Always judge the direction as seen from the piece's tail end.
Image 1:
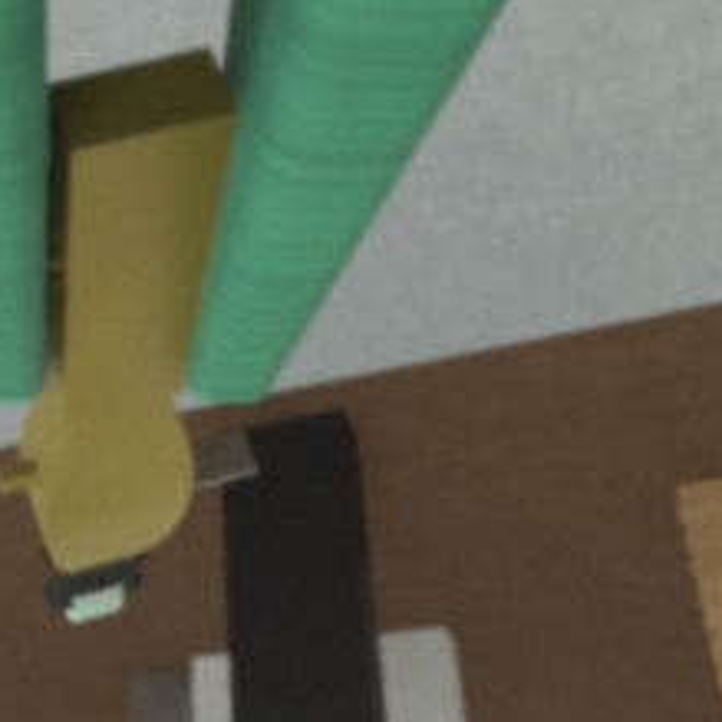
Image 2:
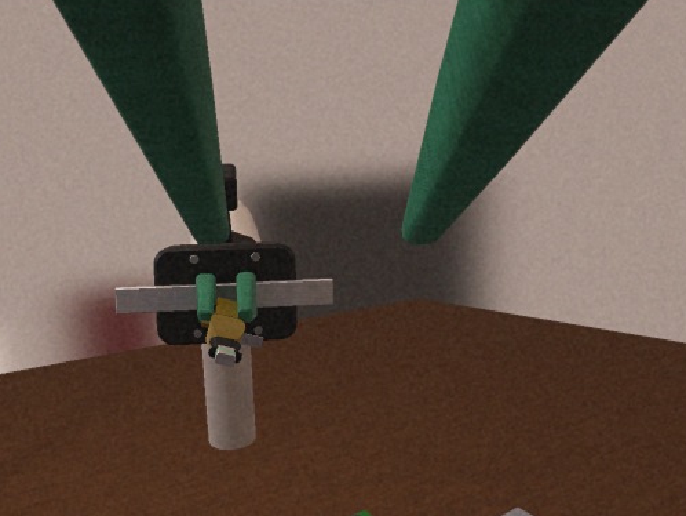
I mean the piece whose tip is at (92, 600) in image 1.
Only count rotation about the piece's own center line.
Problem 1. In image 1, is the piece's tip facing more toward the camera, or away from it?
away
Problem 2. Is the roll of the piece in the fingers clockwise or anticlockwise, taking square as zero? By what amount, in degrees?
anticlockwise, 17°
